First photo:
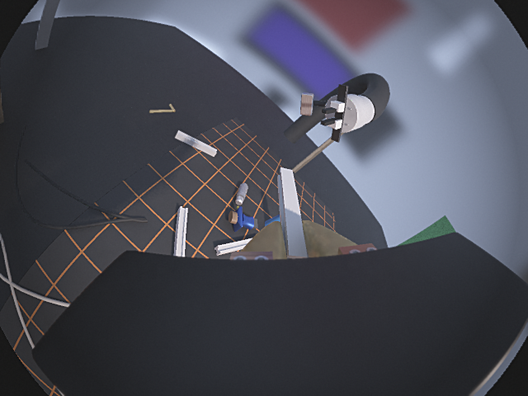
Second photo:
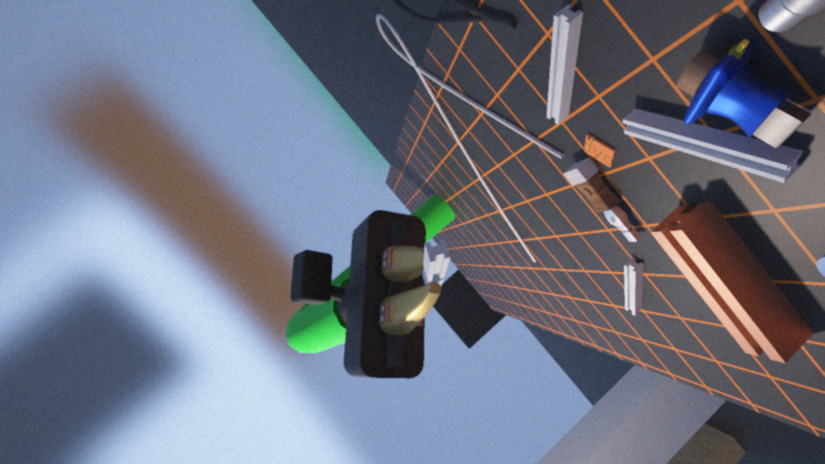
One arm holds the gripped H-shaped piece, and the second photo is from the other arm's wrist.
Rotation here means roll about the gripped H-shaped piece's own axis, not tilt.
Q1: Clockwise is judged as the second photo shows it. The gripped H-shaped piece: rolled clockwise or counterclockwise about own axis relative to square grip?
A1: Counterclockwise

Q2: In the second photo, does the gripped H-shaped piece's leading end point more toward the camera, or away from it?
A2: Toward

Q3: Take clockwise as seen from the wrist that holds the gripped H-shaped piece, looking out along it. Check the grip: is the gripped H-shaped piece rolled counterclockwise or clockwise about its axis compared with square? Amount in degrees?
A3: Clockwise, 16 degrees

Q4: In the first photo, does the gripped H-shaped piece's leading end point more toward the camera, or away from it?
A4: Away

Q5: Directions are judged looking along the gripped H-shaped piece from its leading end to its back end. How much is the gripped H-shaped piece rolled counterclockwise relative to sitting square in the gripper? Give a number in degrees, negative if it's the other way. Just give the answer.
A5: 16
